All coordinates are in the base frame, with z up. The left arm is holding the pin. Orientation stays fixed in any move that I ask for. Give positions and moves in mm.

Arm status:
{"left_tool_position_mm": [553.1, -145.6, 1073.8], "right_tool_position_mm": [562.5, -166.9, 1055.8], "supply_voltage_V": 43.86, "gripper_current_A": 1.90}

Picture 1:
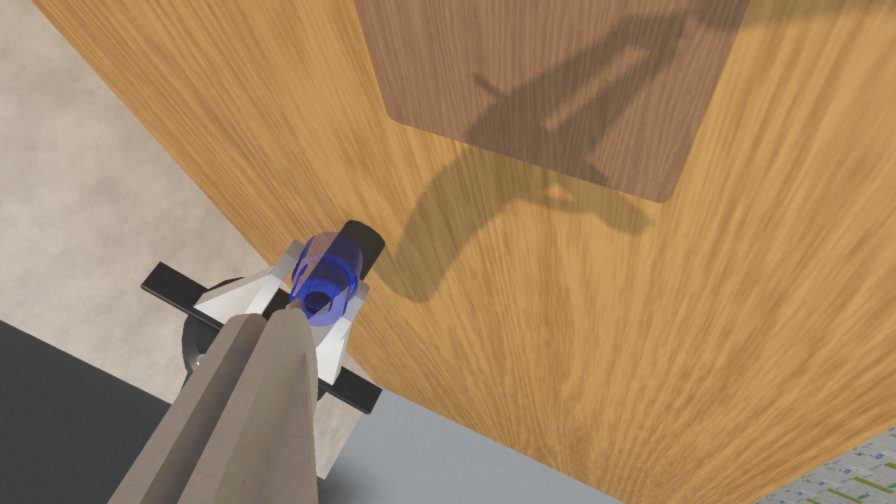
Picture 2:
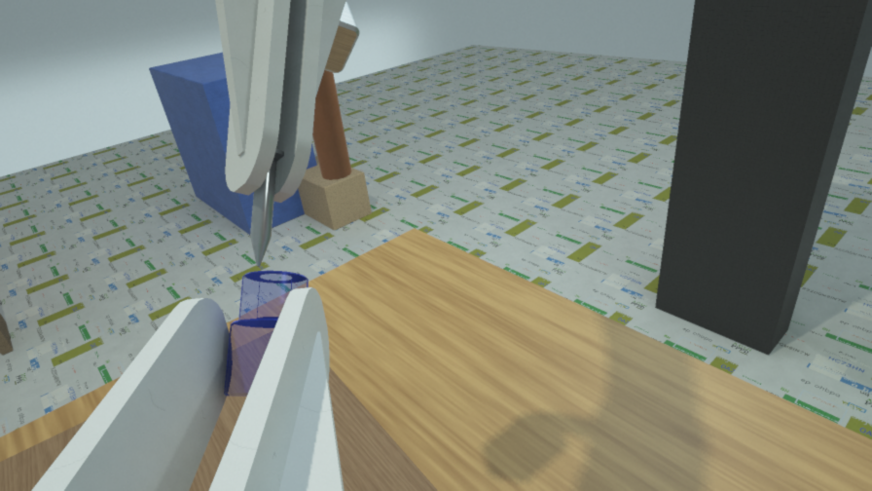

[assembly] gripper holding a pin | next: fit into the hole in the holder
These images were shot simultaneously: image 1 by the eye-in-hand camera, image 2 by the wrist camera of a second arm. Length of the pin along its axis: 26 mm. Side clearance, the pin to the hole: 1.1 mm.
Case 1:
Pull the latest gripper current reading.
1.90 A

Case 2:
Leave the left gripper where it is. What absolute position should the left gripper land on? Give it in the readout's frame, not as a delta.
[553.1, -145.6, 1073.8]
